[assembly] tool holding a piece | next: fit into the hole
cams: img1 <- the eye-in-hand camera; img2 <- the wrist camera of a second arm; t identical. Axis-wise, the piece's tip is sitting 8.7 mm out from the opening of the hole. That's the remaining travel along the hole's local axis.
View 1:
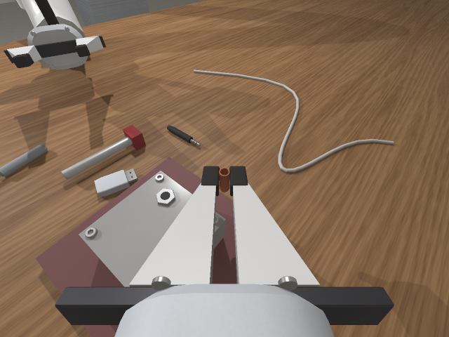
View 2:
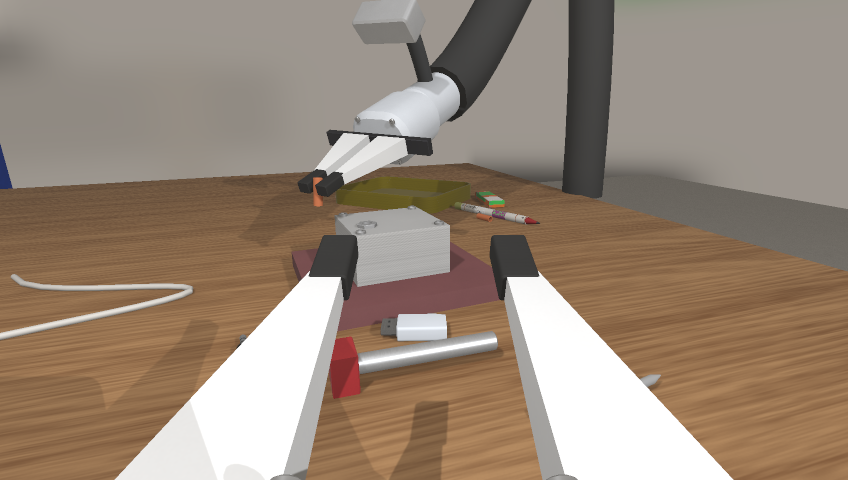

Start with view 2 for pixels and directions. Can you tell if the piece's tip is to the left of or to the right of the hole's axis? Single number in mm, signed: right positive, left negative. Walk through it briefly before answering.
Lower end at (318, 205), hole at (366, 222)
Gap along the axis ≈ 8.7 mm
Pushed straight in, it lands at (319, 217)
Its miss has a component of 47.2 px left
Scale that way ≈ 1.46 px/mm
Offset = 47.2 / 1.46 = 32.3 mm
Final answer: -32.3

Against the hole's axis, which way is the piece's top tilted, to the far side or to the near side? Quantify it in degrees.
0°

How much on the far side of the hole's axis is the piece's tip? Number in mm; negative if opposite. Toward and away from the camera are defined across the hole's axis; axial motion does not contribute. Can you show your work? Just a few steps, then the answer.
View 2: lower end at (318, 205), hole at (366, 222)
View 1: lower end at (224, 188), hole at (165, 195)
Let g be the gap along the axis, d the offset away from view 2's camera, and s the offset to the right in view 2
s ≈ -32.4 mm
In view 2 it looks 14.2 mm out along the axis: 0.97 g + 0.24 d + 0.01 s = 14.2
In view 1 it looks -8.0 mm out along the axis: 0.55 g - 0.8 d - 0.24 s = -8.0
Solving: g = 8.6 mm, d = 25.7 mm
Final answer: 25.7
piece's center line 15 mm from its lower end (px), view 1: (224, 175)
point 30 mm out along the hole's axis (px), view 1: (156, 169)
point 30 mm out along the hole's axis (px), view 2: (364, 178)
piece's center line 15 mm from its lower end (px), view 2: (317, 184)
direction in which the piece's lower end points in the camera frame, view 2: [-0.05, 0.96, 0.27]
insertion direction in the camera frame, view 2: [0.02, 0.96, 0.28]
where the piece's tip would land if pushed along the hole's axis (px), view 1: (223, 194)
